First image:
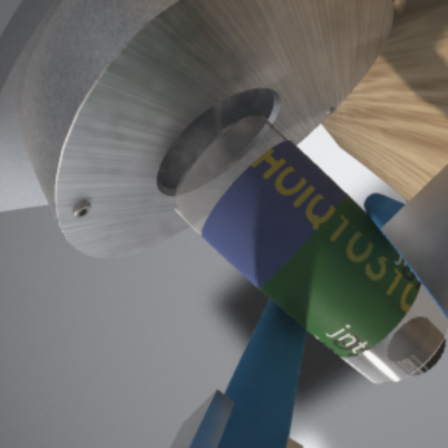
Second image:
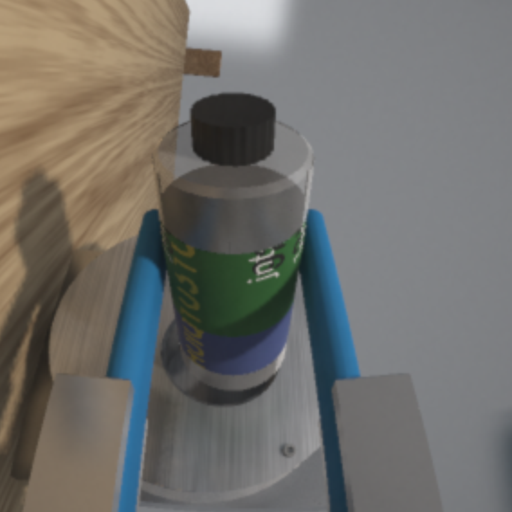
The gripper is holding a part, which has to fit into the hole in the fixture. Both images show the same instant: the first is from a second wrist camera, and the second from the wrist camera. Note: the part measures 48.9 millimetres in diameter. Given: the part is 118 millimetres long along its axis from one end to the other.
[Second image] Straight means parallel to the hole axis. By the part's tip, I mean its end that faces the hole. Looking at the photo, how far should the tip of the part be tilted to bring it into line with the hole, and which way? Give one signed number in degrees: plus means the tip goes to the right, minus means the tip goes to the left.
-7.4°

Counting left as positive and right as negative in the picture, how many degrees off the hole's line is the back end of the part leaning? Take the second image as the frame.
7.4°

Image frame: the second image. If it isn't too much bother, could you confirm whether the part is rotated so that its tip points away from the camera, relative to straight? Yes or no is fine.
No

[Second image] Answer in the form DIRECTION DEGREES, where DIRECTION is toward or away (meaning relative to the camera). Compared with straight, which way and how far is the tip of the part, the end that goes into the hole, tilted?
toward 3.5

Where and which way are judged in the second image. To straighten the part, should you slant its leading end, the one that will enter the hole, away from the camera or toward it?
away

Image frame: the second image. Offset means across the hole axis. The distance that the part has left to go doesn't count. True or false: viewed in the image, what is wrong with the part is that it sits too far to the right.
True

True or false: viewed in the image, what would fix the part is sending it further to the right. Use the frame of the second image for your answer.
False
